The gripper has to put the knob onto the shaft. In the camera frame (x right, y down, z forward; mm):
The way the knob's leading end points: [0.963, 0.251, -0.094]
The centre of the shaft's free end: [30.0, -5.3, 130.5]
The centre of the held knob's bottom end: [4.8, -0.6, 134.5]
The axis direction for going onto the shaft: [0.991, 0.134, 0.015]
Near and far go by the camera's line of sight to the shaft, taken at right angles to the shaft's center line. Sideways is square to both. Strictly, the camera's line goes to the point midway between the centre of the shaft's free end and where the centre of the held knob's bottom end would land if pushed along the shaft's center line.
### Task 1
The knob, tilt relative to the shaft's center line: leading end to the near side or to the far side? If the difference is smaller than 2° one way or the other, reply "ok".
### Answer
Near side

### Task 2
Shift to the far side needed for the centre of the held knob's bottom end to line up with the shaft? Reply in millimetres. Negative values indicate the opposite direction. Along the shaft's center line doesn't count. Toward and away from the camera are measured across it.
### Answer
-4.1

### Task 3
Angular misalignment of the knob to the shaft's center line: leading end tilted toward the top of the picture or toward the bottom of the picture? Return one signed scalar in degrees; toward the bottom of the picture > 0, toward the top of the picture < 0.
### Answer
6.6

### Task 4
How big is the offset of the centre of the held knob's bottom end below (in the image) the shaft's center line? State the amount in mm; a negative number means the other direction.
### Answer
8.3
